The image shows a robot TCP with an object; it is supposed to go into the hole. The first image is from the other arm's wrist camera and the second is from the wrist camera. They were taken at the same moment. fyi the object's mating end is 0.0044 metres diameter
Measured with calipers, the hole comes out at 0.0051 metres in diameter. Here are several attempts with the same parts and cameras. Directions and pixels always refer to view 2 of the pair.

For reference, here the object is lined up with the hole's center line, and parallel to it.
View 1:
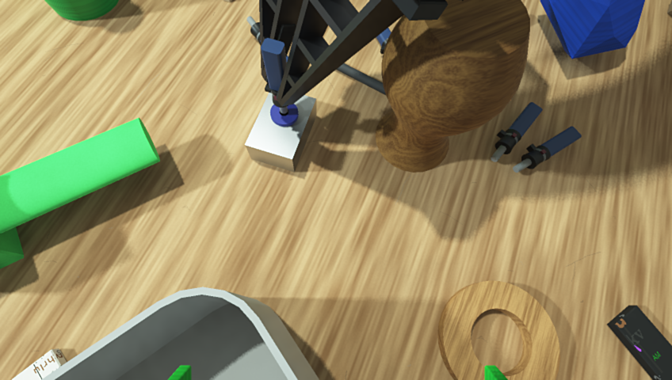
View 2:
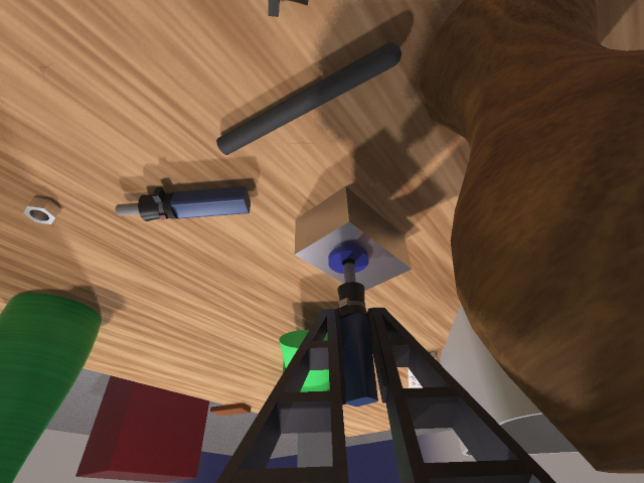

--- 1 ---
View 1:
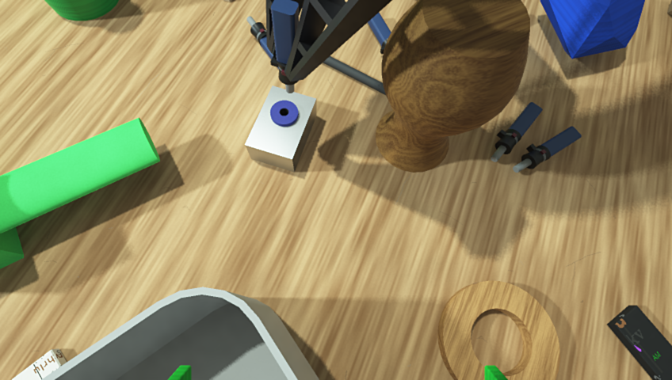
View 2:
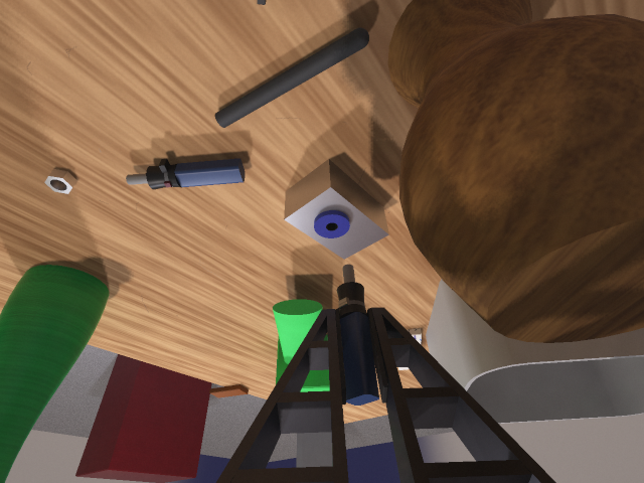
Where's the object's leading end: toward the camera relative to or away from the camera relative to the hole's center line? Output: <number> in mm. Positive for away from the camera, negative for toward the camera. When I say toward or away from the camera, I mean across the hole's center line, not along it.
-3.0
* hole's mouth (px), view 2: x=331, y=226
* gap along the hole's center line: 24.8 mm

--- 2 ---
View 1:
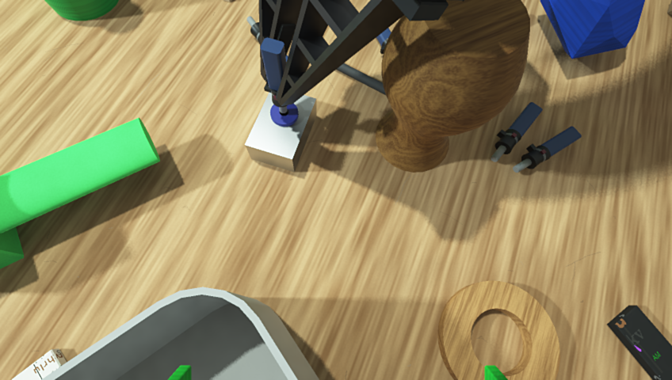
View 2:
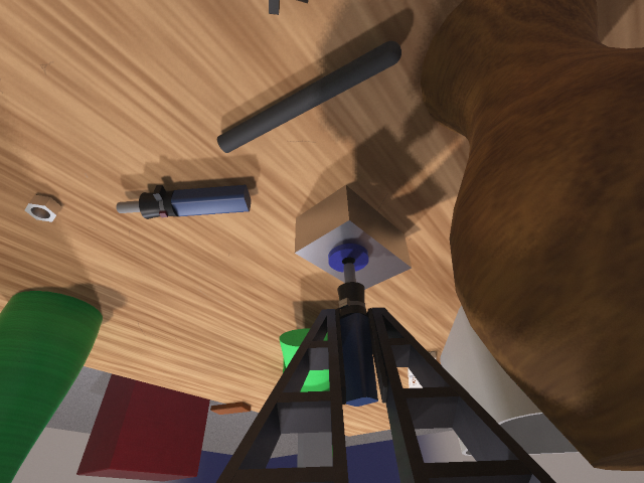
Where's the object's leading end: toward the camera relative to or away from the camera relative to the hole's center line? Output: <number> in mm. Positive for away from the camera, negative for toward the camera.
0.2
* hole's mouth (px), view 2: x=348, y=261
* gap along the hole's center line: 2.1 mm

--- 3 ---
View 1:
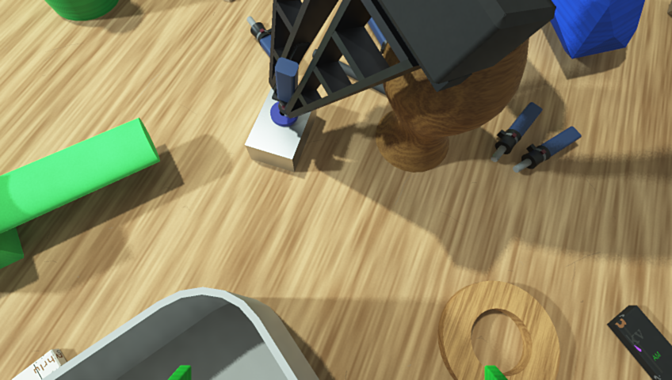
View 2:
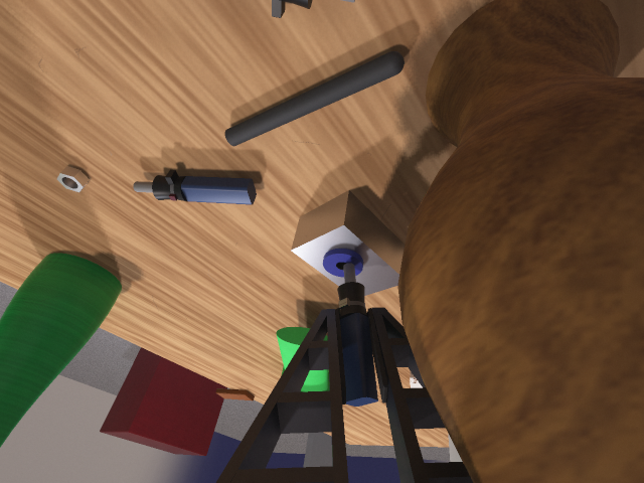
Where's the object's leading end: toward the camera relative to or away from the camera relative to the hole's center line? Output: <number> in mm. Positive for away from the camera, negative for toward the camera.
-1.4
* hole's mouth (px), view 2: x=342, y=266
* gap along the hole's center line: 0.5 mm

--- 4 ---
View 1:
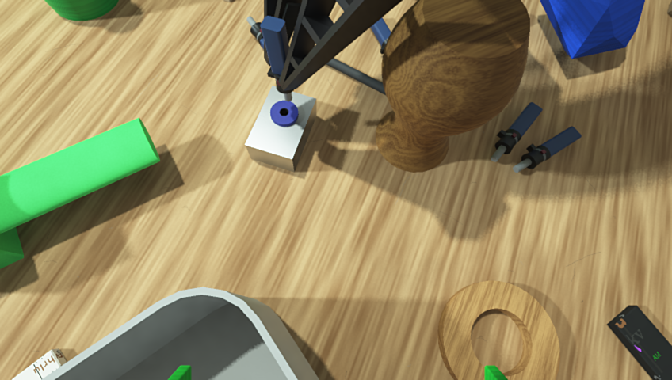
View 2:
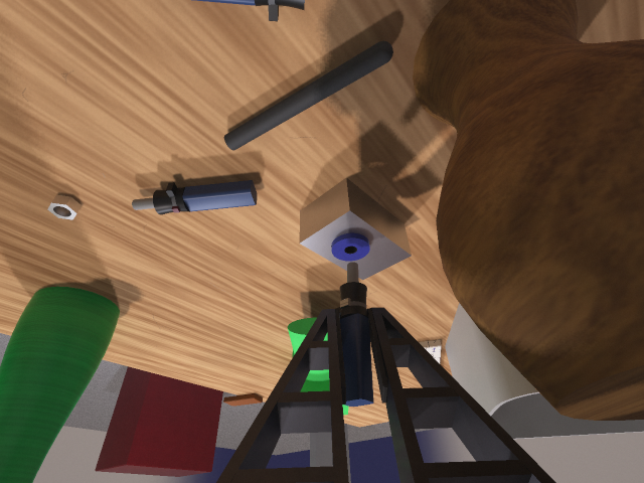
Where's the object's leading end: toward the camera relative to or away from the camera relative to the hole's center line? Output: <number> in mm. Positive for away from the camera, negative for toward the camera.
-4.0
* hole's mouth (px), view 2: x=350, y=250
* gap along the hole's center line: 10.3 mm
